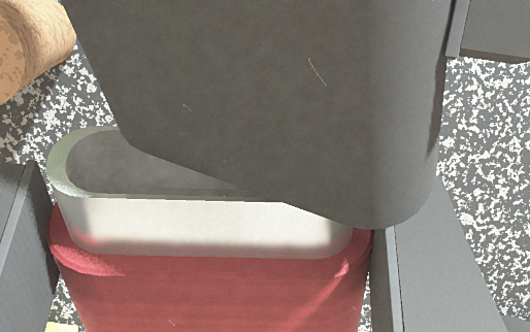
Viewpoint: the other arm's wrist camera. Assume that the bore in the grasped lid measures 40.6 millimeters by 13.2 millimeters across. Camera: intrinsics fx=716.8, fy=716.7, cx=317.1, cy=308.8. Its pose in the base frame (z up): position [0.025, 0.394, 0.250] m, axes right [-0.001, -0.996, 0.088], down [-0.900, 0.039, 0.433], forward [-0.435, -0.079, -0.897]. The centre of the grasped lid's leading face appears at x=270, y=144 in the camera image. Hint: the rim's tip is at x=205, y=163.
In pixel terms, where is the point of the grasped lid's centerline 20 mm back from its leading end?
x=243, y=9

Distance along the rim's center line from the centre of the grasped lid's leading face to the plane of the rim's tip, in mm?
3.0 mm

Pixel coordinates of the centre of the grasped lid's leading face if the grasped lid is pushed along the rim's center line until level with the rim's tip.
x=270, y=161

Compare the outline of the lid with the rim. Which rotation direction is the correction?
Counterclockwise

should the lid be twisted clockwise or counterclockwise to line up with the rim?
counterclockwise

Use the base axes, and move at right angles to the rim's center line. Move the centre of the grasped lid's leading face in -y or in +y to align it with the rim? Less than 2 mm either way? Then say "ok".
+y

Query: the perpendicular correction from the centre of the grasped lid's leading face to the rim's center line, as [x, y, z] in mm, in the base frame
[0.0, 8.4, 0.1]

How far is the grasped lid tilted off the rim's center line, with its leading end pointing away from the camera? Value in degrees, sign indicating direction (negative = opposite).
3

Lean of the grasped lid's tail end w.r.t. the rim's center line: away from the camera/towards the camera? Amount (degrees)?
towards, 3°

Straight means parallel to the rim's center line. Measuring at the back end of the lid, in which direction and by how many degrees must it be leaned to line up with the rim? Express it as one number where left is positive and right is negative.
-8°

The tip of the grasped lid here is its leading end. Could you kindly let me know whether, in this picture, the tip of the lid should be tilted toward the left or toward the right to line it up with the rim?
The tip should be tilted toward the left.

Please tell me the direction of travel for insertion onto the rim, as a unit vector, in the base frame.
[-0.86, 0.00, -0.52]

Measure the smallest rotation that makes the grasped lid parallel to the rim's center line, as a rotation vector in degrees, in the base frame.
[4, 4, -6]
